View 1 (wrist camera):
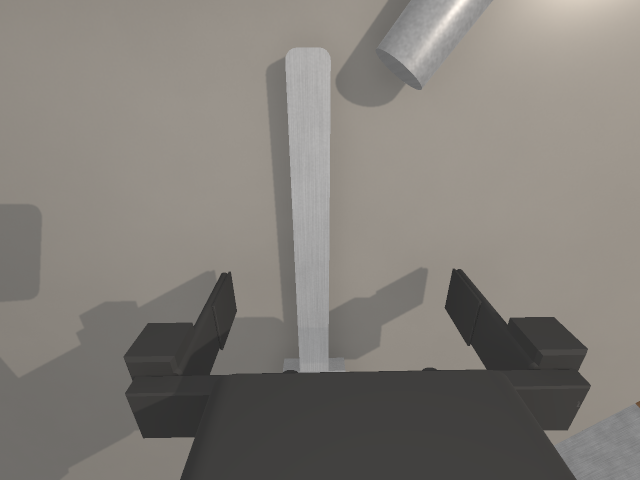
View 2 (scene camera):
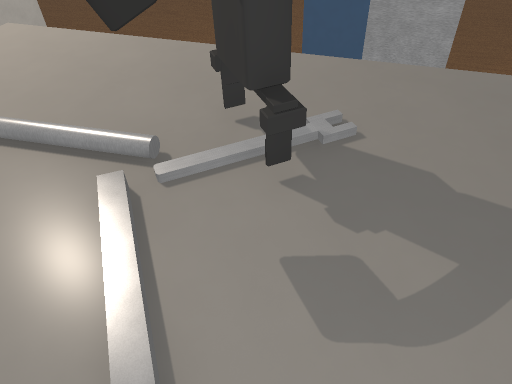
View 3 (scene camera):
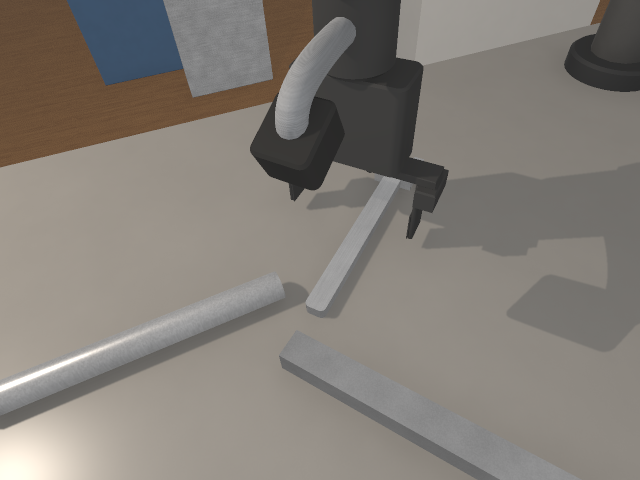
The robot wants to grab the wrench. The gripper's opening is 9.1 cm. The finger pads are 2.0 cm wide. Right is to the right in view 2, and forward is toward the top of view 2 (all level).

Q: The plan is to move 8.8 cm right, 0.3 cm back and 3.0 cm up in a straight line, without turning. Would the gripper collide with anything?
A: No.
